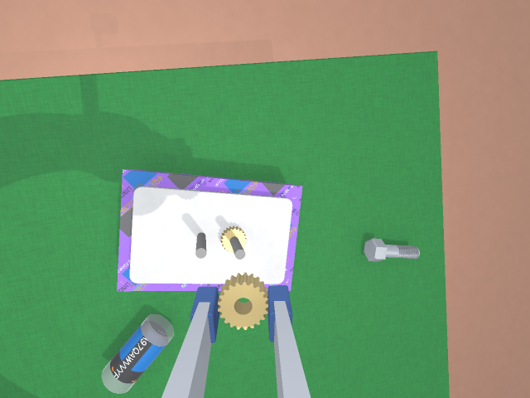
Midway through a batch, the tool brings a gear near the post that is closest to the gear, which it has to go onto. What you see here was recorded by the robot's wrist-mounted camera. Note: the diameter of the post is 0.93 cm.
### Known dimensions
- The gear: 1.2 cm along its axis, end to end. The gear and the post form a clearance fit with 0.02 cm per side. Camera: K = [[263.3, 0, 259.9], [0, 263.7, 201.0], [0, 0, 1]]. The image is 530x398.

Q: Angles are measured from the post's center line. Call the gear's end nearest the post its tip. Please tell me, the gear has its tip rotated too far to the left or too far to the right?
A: Too far to the right.

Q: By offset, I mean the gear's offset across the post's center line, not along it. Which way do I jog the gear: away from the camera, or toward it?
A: away

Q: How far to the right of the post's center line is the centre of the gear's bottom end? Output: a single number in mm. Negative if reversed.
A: -7.5

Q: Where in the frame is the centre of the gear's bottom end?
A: [244, 294]

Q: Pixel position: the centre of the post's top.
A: [240, 254]

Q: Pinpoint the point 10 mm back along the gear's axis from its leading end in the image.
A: [243, 304]

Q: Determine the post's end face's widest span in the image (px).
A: 11

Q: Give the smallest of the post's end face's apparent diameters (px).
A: 10

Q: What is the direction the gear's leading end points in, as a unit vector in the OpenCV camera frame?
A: [-0.02, -0.15, 0.99]

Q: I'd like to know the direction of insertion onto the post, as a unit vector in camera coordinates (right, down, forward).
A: [-0.21, -0.12, 0.97]

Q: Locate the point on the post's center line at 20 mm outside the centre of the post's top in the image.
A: [243, 262]

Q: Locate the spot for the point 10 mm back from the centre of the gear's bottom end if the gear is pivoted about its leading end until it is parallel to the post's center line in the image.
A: [246, 303]

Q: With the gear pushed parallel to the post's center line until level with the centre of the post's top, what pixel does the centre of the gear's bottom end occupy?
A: [229, 251]
